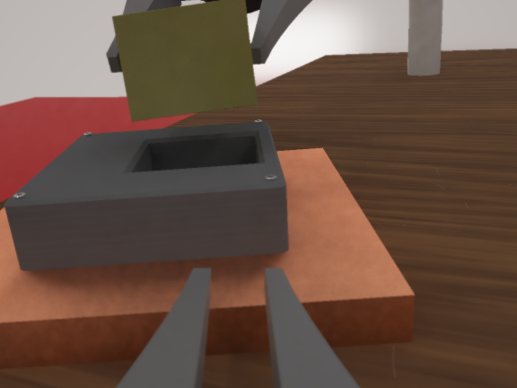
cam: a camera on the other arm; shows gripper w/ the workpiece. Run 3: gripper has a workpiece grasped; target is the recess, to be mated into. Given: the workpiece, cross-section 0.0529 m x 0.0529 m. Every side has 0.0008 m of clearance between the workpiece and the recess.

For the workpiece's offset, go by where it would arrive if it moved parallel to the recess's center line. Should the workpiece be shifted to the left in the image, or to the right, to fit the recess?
It should be shifted to the left.

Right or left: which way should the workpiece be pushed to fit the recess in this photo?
It should be pushed to the left.

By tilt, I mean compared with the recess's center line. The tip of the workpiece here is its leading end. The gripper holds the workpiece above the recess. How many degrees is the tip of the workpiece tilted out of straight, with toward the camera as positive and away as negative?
+6.6°

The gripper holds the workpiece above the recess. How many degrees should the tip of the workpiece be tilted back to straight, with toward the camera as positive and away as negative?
-6.6°

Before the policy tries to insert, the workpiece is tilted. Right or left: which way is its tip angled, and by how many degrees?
Right, 3.0 degrees

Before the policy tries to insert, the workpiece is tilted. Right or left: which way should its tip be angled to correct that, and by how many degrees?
Left, 3.0 degrees

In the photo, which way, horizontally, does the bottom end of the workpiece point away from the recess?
Right

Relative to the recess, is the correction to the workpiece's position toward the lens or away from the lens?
Toward the lens
